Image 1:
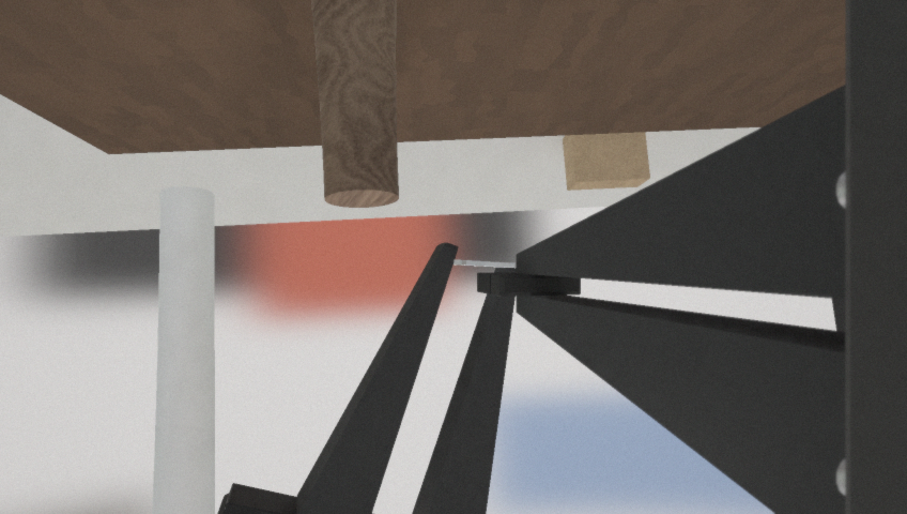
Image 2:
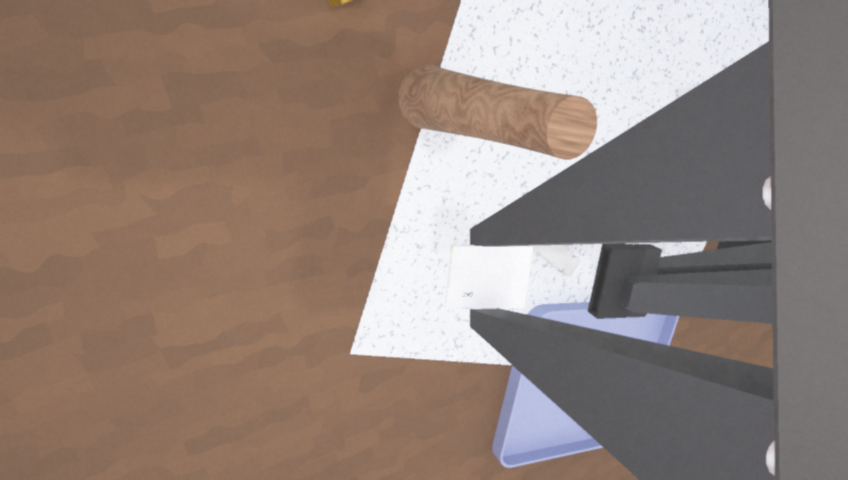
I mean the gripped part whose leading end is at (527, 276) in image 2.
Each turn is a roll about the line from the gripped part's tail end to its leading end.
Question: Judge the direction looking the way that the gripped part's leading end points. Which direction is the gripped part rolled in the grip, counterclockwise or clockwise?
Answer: clockwise
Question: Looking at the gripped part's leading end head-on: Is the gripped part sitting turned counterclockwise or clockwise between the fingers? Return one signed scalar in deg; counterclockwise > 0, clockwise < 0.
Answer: +16.1
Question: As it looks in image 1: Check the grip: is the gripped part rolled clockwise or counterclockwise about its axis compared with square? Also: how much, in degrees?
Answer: 16.1° counterclockwise
